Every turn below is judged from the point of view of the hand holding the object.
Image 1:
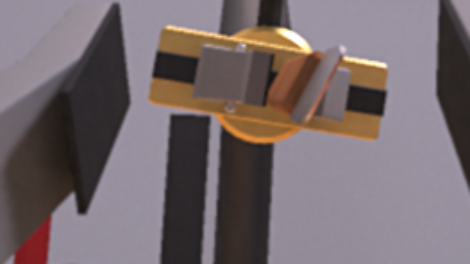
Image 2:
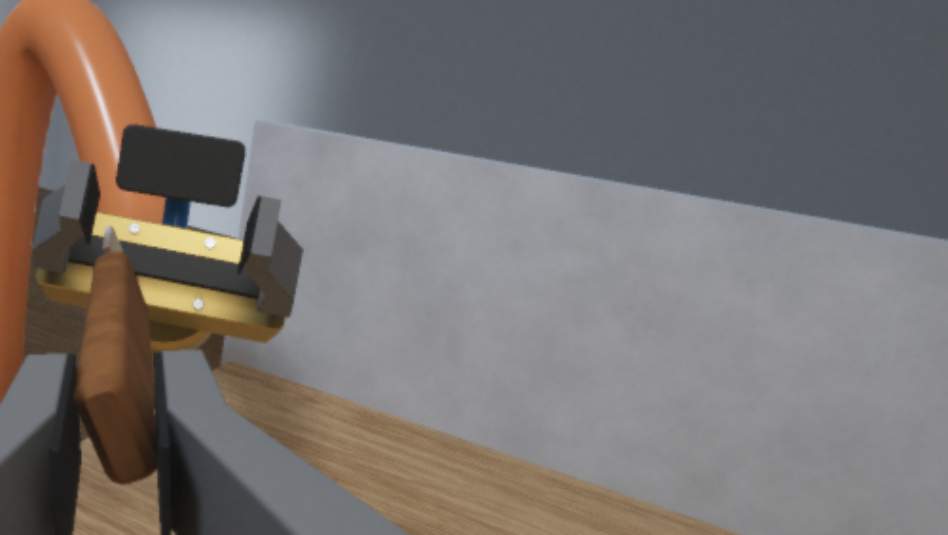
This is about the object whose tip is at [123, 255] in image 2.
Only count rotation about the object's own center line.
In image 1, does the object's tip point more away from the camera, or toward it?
Toward

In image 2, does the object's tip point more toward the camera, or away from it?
Away

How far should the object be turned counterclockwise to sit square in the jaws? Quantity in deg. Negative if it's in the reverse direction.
-19
